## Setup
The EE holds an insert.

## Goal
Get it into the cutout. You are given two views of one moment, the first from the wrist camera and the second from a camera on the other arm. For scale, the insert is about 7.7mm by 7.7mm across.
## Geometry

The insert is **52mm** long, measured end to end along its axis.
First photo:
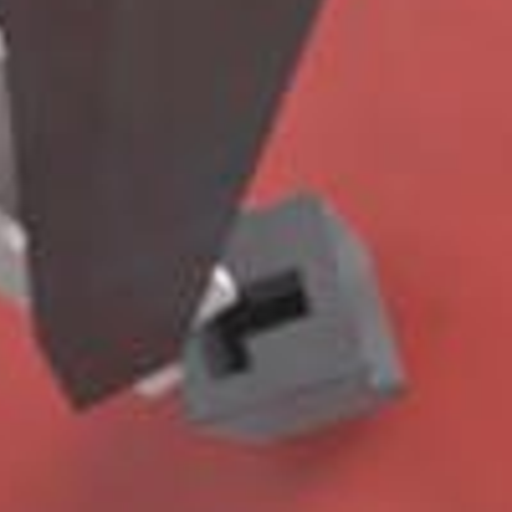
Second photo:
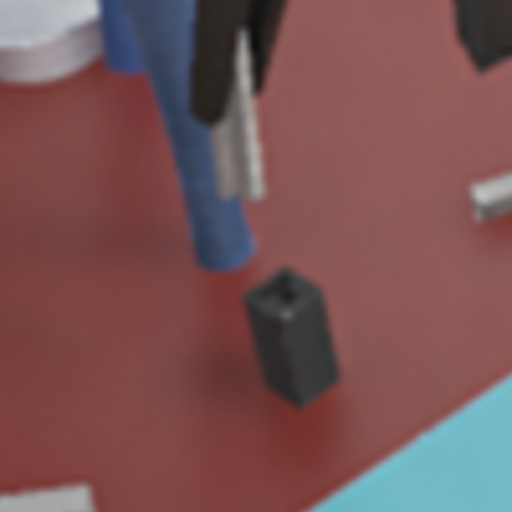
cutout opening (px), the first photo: [250, 309]
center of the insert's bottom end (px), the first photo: [174, 312]
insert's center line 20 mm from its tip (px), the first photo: [91, 240]
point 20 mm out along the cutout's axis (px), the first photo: [199, 278]
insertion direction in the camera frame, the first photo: [0.25, -0.09, 0.96]
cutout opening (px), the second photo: [281, 291]
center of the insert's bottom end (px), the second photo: [245, 194]
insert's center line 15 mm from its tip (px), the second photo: [237, 133]
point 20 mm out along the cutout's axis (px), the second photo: [265, 222]
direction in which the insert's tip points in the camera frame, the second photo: [0.02, 0.80, 0.60]
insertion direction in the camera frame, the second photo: [0.09, 0.75, 0.65]
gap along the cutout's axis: 29.3 mm
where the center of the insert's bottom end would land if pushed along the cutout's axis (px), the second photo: [269, 297]
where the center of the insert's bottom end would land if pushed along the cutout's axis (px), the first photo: [253, 352]
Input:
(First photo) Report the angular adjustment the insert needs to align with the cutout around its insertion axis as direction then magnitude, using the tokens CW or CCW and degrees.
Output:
CW 14
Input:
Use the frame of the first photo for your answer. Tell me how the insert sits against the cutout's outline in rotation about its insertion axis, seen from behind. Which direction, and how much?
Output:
Counterclockwise, 14 degrees
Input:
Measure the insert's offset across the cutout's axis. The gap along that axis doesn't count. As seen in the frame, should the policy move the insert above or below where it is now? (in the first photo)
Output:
Above
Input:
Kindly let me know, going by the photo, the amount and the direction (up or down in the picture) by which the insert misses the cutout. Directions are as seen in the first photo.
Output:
Down, 3.1 mm
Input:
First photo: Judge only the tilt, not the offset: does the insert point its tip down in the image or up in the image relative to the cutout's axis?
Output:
down
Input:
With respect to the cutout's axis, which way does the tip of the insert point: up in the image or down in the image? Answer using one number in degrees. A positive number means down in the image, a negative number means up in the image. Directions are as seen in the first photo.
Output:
5
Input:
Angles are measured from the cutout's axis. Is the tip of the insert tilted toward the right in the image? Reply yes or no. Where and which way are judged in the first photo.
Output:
yes
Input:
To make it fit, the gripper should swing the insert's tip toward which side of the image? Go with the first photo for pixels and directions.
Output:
Left
